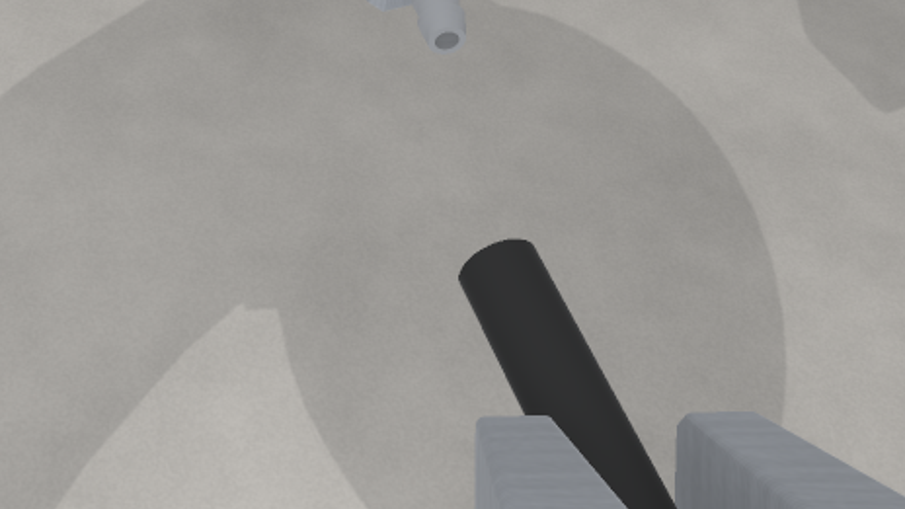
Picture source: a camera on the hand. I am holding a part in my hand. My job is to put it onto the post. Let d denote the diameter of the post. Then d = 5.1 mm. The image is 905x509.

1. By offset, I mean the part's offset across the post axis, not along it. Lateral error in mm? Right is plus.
-1.0 mm
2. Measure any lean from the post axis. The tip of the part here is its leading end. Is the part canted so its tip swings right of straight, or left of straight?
Left
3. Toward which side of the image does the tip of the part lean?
Left
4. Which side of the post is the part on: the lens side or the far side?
the far side
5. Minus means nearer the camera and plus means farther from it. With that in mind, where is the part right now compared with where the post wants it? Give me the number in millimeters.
+3.8 mm
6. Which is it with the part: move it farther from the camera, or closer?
Move it closer to the camera, 3.8 mm.
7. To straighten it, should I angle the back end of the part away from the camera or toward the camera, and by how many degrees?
Toward the camera, 7 degrees
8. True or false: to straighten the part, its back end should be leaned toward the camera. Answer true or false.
true
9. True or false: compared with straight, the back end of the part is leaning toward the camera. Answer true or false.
false
